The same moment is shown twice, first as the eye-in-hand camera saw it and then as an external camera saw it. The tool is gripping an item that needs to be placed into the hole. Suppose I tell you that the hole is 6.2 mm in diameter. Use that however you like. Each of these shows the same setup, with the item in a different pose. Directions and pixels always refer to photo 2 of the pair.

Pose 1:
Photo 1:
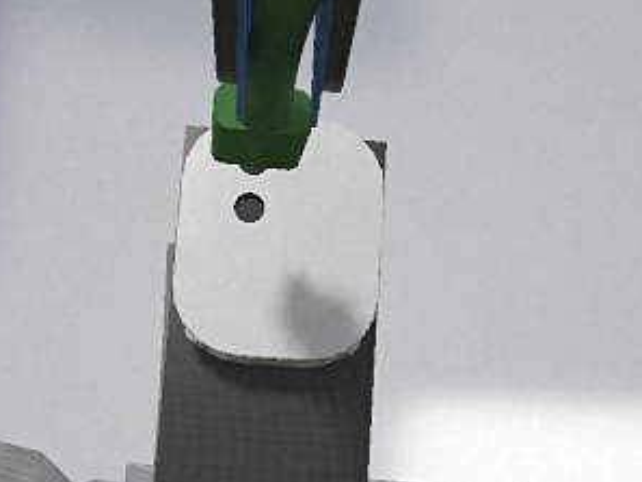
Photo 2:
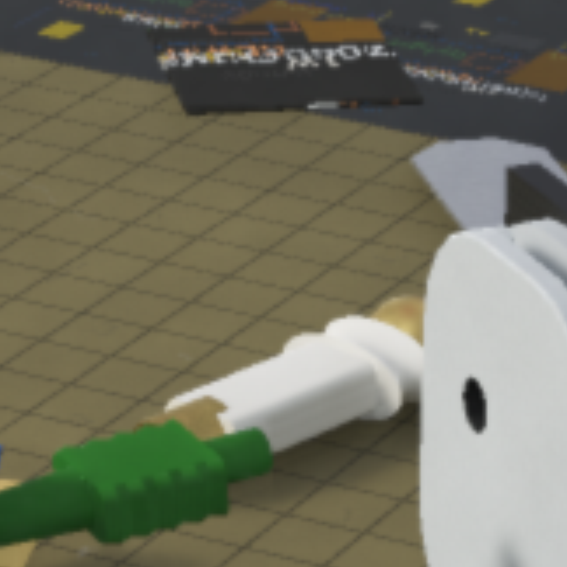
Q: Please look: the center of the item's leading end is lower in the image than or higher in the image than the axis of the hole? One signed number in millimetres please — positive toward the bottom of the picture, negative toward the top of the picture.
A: 1
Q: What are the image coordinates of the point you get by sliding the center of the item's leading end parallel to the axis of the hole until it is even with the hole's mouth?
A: [477, 415]

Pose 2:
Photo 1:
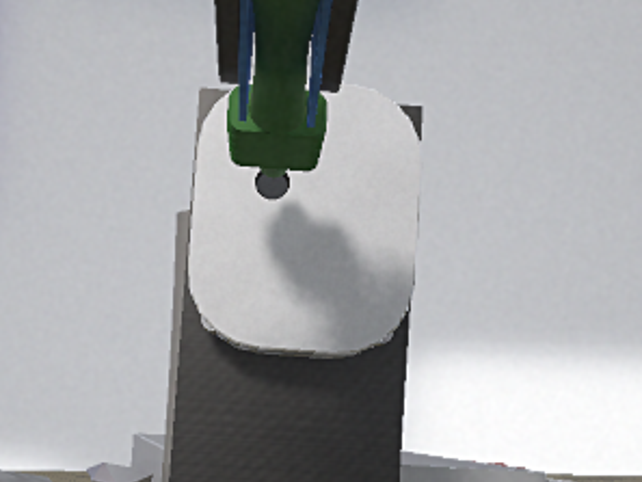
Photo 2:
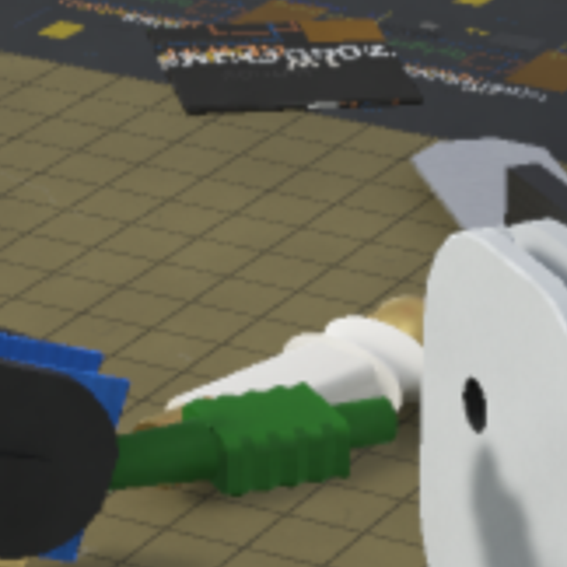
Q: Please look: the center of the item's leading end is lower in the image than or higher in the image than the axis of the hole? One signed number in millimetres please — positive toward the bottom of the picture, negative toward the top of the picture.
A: 0
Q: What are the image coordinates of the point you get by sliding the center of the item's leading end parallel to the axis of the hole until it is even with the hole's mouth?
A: [474, 405]

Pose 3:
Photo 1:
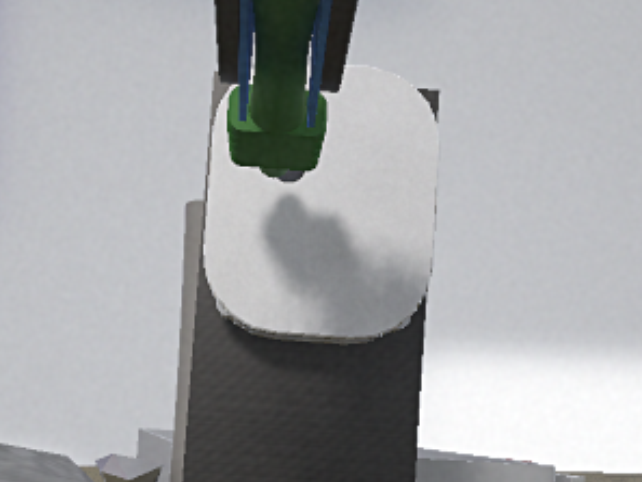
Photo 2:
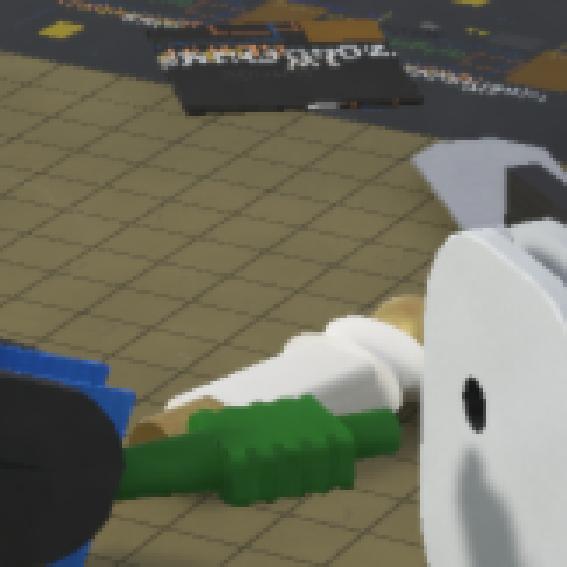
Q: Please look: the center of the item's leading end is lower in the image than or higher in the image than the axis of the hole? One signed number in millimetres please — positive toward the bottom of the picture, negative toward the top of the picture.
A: 1
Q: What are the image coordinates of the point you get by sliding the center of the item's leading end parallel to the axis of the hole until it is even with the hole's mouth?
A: [463, 419]
